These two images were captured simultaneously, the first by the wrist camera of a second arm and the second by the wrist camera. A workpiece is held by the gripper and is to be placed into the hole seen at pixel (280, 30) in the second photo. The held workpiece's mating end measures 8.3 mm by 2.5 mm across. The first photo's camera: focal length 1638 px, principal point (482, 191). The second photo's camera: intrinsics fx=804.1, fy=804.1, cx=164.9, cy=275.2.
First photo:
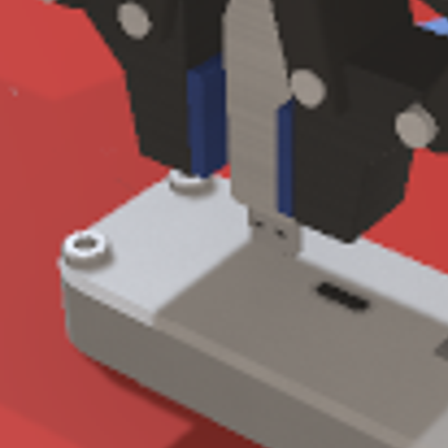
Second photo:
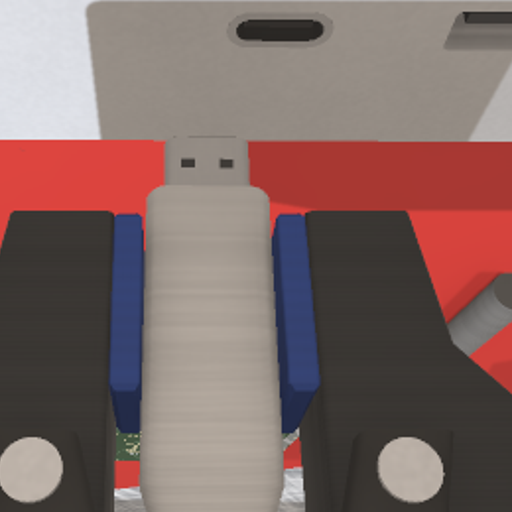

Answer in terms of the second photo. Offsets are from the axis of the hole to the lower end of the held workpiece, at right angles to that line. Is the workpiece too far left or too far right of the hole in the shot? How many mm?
Left, 8 mm
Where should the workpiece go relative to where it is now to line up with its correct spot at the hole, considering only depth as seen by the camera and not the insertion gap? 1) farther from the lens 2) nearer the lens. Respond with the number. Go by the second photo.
2
